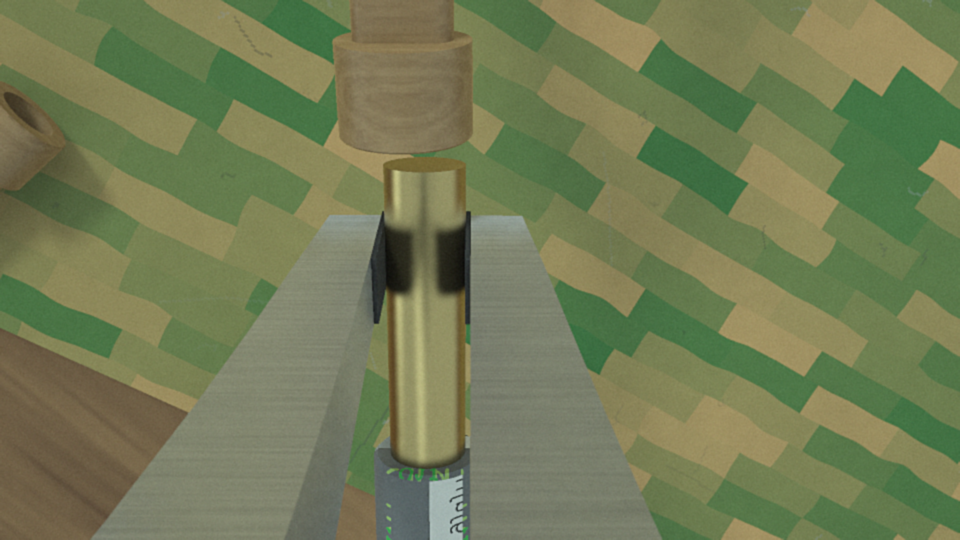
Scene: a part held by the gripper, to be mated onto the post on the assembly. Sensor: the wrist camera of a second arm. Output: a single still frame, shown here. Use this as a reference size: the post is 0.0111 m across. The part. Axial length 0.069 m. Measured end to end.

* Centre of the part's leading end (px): [406, 135]
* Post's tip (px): [424, 164]
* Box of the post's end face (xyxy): [383, 156, 465, 172]
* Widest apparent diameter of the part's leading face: 133 px
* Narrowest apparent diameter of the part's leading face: 38 px
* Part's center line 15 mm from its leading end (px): [402, 23]
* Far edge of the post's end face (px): [424, 156]
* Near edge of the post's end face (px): [425, 172]
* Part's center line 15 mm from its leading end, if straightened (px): [404, 21]
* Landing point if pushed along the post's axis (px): [406, 159]
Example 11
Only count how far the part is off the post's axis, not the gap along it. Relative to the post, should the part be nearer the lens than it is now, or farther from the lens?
Nearer
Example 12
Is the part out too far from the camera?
Yes
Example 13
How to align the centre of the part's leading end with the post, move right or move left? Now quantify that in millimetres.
Right, 2.4 mm
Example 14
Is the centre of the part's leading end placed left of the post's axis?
Yes
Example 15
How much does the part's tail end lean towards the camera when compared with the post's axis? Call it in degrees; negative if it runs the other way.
7
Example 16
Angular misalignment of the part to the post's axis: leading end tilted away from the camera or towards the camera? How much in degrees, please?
Away, 7°
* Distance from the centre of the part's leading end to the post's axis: 4.6 mm
